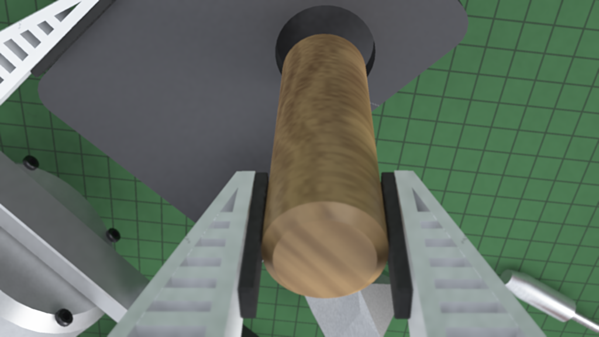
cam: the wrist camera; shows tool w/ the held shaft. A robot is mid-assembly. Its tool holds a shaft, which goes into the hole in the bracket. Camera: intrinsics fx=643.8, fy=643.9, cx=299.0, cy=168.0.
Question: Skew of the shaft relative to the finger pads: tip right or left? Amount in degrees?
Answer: 0 degrees
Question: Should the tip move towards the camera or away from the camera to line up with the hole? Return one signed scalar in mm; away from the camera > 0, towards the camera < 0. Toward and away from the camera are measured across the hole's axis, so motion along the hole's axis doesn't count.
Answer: -2
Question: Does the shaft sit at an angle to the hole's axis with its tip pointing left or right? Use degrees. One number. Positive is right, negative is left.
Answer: 0
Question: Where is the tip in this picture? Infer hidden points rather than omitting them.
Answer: (324, 69)
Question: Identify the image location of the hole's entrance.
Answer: (325, 53)
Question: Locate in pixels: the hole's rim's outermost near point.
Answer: (324, 5)
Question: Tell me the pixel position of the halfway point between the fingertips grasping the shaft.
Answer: (324, 184)
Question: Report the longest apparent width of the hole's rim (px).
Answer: 100 px
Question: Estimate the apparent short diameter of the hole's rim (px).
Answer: 93 px
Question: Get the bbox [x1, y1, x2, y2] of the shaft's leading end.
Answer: [291, 38, 357, 99]
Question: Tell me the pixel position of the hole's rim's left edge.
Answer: (275, 54)
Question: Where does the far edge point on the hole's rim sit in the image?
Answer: (325, 98)
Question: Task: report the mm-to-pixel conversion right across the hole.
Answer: 4.0
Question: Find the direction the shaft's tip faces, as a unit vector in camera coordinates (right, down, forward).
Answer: [0.03, -0.56, 0.83]
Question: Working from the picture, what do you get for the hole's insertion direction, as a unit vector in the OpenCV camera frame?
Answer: [0.03, -0.56, 0.83]
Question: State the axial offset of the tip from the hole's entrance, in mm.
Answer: 6 mm
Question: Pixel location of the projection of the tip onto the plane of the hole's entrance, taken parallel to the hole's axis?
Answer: (324, 60)
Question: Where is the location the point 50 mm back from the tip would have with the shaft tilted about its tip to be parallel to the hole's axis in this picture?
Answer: (324, 187)
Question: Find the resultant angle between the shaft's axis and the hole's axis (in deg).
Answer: 0 degrees
